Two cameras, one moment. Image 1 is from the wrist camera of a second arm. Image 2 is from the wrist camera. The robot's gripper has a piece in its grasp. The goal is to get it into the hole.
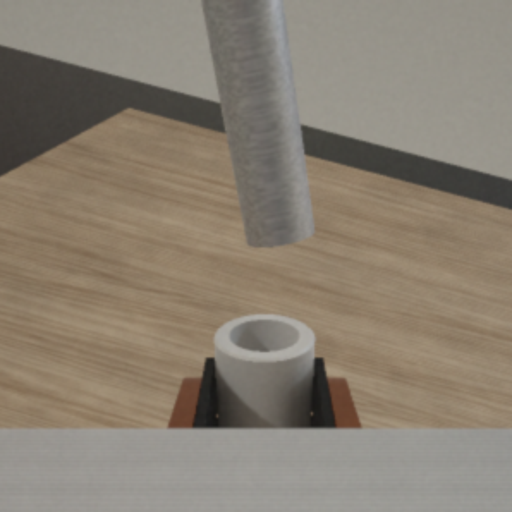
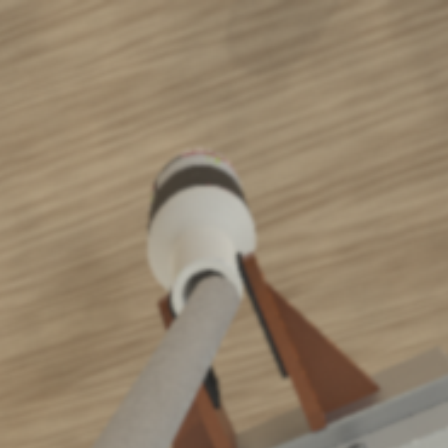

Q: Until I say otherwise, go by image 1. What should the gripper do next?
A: Swing the piece's tail end 10° right and 5° toward the camera, pivoting on its tip. Move the piece 2 mm left and 2 mm toward the camera. Then slide it straight in.
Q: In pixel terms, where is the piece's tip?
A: (280, 237)
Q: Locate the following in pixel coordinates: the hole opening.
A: (264, 335)
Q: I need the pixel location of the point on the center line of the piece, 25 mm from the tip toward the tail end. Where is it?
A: (248, 40)
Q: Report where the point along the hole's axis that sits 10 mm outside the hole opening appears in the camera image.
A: (264, 273)
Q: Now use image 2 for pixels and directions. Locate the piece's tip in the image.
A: (215, 300)
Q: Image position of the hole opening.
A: (206, 294)
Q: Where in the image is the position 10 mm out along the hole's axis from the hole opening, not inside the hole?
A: (208, 307)
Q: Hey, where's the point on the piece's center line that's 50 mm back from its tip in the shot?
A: (169, 382)
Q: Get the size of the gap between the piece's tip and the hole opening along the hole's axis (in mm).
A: 15 mm
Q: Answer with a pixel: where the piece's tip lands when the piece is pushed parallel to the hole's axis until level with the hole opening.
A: (212, 281)
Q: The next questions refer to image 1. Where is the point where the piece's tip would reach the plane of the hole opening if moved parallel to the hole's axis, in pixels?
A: (279, 329)
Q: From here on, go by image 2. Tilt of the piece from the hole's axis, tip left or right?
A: right
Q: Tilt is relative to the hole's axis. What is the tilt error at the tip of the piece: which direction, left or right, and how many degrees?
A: Right, 11°
